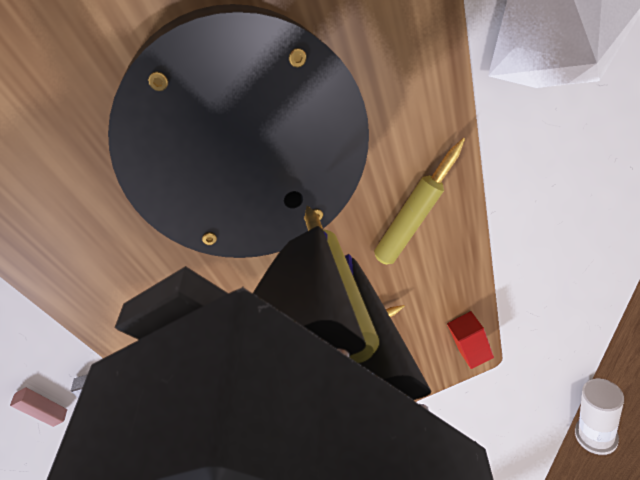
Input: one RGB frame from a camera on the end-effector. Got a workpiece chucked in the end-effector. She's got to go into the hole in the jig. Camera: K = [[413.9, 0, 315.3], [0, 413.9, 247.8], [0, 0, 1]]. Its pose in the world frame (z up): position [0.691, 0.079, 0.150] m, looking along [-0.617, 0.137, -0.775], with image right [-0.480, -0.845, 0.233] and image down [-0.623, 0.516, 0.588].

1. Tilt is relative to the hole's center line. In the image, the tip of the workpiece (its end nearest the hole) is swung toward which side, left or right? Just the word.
right
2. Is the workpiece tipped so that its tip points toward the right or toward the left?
Its tip points toward the right.
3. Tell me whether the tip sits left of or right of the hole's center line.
Right
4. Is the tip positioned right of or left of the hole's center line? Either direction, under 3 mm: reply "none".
Right
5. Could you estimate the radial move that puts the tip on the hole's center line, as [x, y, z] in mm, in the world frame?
[0.8, 3.7, 0.0]
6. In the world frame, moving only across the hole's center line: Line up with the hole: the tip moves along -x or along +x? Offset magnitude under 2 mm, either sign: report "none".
none
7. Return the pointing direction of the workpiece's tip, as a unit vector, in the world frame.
[0.01, -0.04, -1.00]
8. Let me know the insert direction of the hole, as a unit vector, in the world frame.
[0.00, 0.00, -1.00]
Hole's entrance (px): (293, 199)
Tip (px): (307, 206)
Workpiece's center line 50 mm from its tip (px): (342, 306)
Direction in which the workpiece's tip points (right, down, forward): [-0.20, -0.61, 0.76]
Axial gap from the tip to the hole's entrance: 7.5 mm
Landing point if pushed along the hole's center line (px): (302, 196)
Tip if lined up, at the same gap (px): (297, 210)
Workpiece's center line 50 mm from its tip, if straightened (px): (348, 302)
